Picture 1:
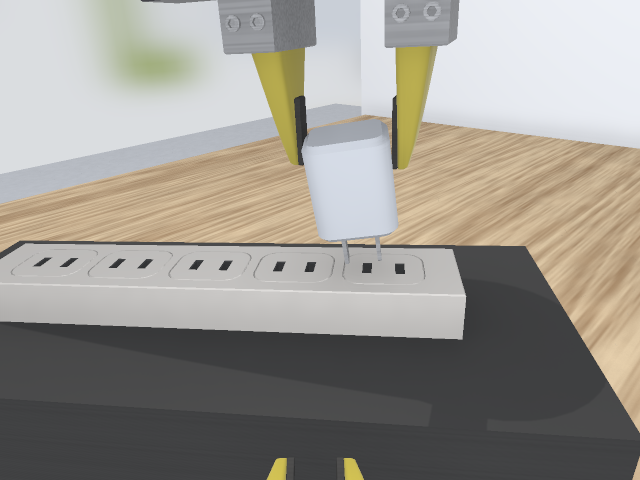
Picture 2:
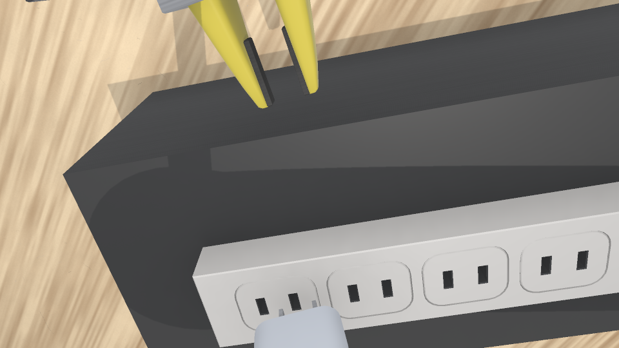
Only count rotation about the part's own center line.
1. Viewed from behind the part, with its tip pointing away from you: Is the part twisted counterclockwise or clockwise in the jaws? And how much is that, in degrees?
14° counterclockwise
